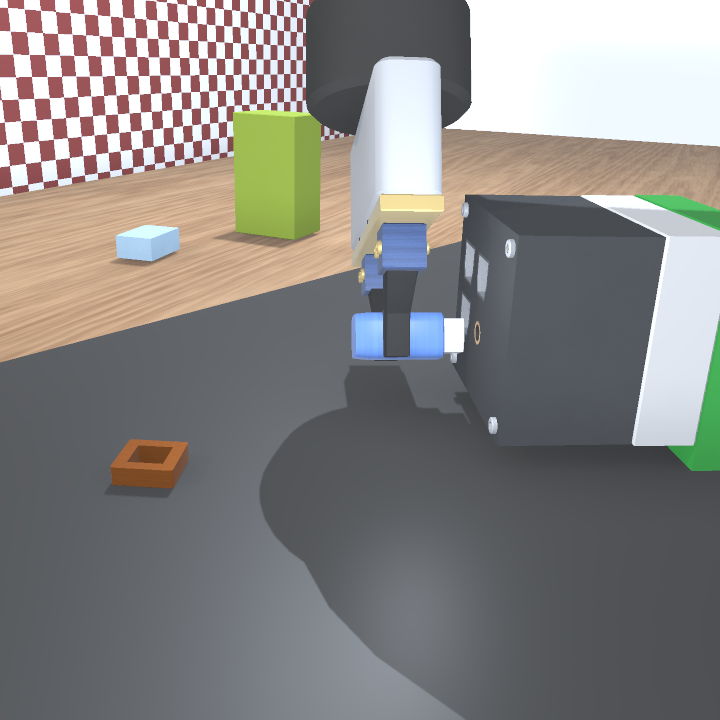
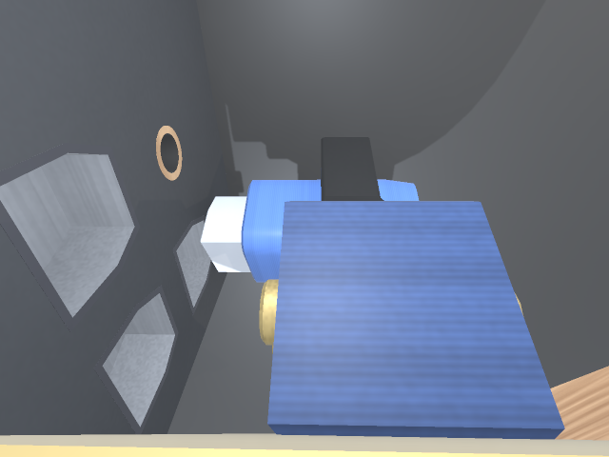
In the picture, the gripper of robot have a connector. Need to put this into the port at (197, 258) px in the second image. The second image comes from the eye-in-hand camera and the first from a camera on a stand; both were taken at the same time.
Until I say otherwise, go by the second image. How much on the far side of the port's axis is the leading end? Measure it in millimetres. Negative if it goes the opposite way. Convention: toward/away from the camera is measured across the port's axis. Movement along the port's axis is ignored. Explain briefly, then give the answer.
The second image: leading end at [215, 232], port at [197, 258]
The first image: leading end at [460, 336], port at [465, 315]
Let g be the gap along the axis, d the offset away from the second image's camera, and s the offset downward in the second image
s ≈ -5.8 mm
In the second image it looks 3.6 mm out along the axis: 0.93 g + 0.36 d + 0.02 s = 3.6
In the first image it looks 9.0 mm across the axis (down is positive): 0.6 d - 0.8 s = 9.0
Solving: g = 1.2 mm, d = 7.3 mm
So: 7.3
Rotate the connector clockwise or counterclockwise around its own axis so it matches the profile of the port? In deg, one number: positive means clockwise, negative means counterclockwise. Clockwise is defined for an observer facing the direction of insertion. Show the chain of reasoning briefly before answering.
Across its leading end, its midline runs from [209, 258] to [220, 209]
Matched to the port, that would run from [206, 249] to [222, 217]
So it's rolled about 24° counterclockwise
So: 24
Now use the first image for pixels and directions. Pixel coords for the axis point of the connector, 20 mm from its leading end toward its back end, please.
[413, 336]
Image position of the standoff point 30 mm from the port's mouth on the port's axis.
[393, 315]
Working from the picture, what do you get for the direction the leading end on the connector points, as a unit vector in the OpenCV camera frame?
[1.00, 0.00, 0.10]
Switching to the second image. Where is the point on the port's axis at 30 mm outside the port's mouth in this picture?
[339, 258]
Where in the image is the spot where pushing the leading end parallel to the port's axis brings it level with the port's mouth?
[210, 232]
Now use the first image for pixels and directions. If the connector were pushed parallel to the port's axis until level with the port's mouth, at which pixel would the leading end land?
[463, 336]
